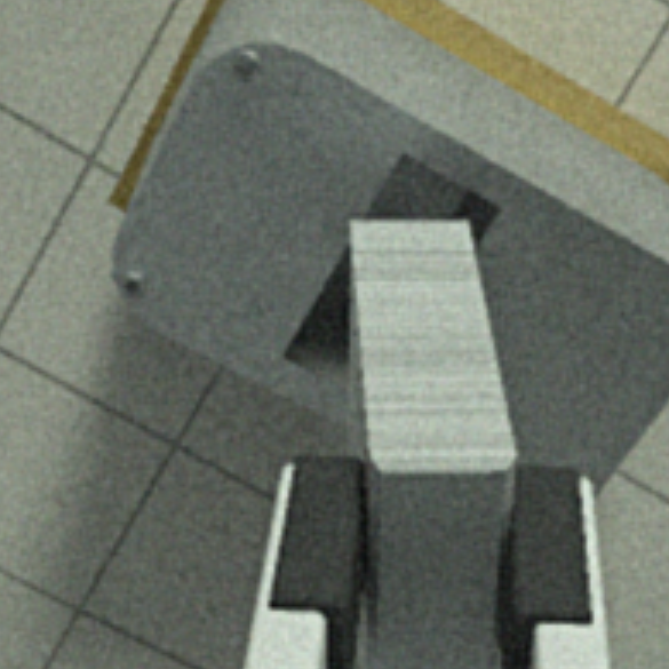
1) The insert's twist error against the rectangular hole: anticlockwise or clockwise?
The twist error is anticlockwise.
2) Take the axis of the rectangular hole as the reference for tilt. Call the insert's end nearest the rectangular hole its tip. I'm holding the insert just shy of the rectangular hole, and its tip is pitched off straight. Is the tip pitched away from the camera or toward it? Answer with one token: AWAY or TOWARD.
TOWARD
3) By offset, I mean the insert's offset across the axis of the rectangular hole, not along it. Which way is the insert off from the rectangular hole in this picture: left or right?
right
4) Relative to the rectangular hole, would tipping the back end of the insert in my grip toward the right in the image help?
No
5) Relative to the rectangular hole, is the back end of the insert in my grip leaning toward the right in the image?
Yes
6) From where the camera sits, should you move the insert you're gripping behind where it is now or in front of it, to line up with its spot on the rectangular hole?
In front
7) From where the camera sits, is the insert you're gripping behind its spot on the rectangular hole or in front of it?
Behind
